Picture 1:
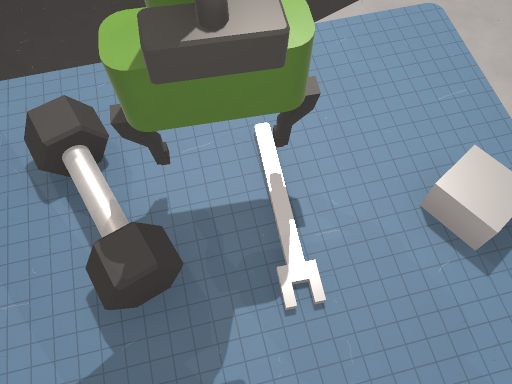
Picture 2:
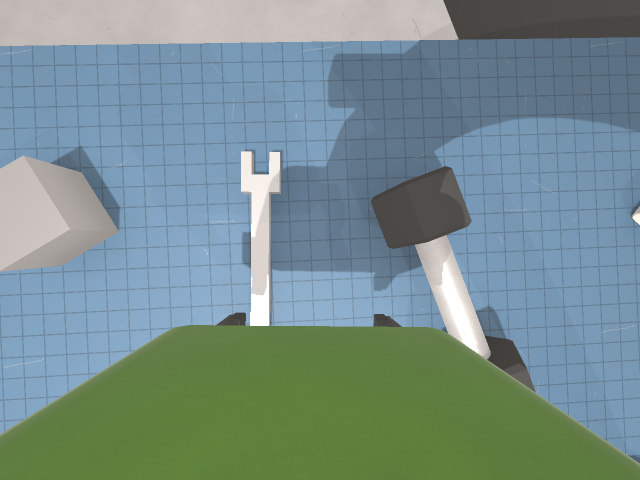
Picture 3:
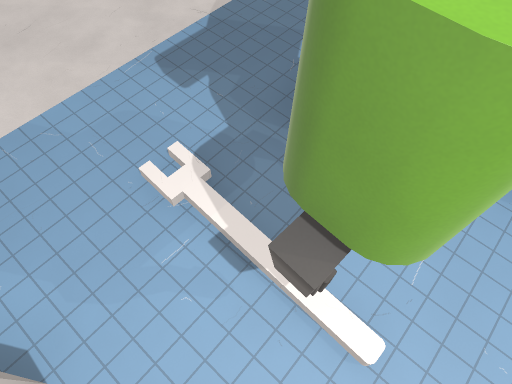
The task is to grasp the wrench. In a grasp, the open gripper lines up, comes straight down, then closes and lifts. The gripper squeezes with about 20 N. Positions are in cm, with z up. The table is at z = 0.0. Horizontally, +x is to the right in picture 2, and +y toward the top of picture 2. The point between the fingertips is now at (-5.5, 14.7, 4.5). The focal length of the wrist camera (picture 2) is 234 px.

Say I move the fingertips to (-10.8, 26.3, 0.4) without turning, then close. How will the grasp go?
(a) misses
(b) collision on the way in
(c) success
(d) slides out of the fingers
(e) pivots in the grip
c
